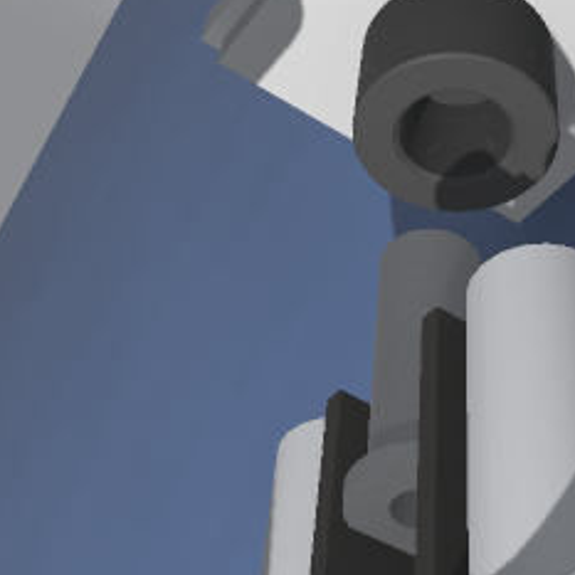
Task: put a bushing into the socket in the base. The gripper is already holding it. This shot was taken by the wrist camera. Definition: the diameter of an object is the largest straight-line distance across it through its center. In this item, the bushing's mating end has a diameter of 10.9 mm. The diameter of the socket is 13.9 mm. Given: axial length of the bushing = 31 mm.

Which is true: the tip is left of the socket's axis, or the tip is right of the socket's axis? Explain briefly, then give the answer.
Tip at [430, 265], socket at [455, 139]
Gap along the axis ≈ 21.6 mm
Pushed straight in, it lands at [436, 137]
Its miss has a component of 19.2 px left
Scale that way ≈ 8.22 px/mm
Offset = 19.2 / 8.22 = 2.3 mm
So: left
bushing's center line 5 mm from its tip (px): [429, 299]
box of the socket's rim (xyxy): [398, 94, 512, 181]
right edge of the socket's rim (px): [512, 141]
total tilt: 2°
